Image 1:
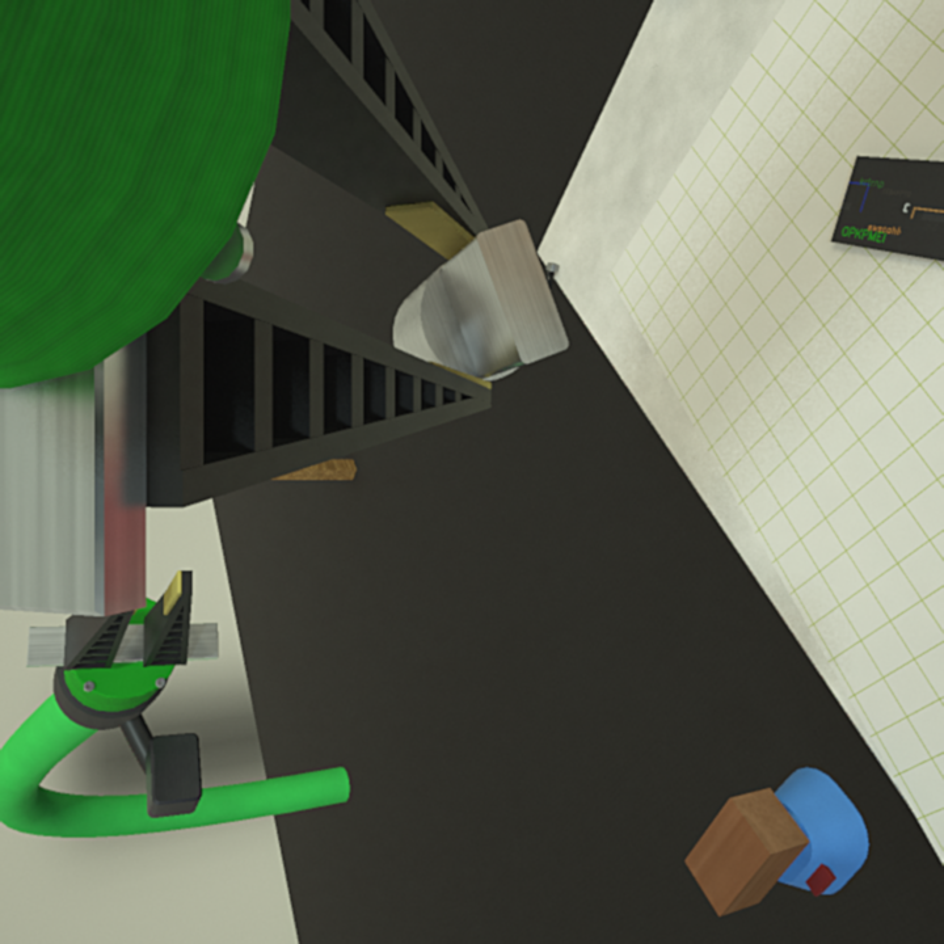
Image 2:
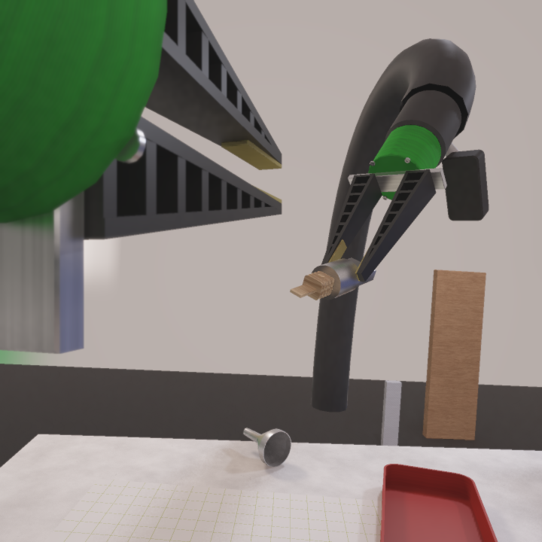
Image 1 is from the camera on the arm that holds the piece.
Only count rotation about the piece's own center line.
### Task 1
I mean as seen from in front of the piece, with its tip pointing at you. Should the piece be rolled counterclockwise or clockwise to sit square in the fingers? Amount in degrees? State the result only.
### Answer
21.7 degrees counterclockwise
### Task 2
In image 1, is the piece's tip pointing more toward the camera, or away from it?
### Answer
away
